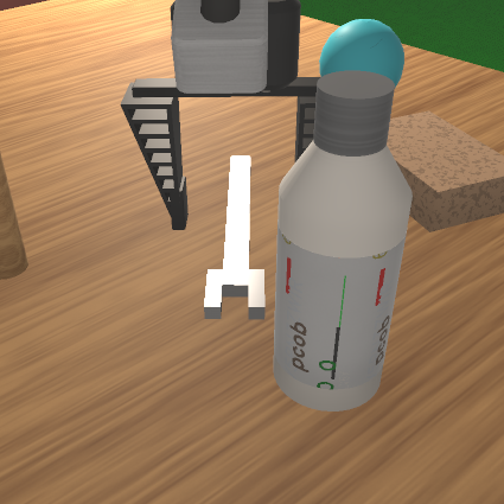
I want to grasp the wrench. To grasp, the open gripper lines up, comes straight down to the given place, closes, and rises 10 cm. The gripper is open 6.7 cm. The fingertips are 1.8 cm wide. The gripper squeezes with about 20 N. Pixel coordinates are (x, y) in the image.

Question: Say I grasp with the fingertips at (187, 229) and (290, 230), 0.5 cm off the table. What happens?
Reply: It's held firmly, and lifts cleanly.
